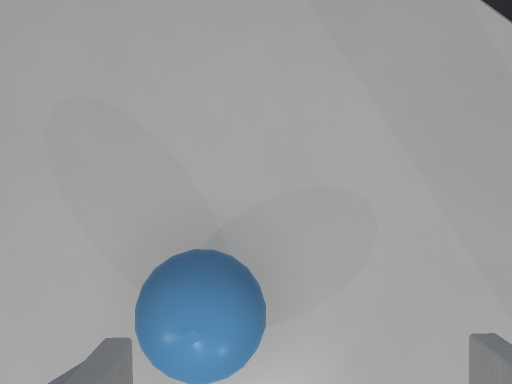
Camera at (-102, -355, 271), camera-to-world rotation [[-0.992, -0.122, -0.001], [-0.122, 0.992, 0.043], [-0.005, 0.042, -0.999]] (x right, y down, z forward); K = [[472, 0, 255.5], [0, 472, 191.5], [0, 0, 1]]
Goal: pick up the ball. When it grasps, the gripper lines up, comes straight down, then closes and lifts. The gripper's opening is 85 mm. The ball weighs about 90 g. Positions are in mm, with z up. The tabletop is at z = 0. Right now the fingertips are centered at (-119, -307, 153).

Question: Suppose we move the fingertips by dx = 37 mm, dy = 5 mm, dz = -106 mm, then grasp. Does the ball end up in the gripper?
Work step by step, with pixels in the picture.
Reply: Open fingertips: (113, 279) and (291, 277)
Their height above the table: 47 mm
Way in: clear.
The fingers overlap it by 15 mm from their tips.
They meet a corner or a slope.
That's too steep for friction to hold.
Answer: No

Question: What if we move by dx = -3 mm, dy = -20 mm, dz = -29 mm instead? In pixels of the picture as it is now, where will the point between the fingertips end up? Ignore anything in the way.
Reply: (310, 268)
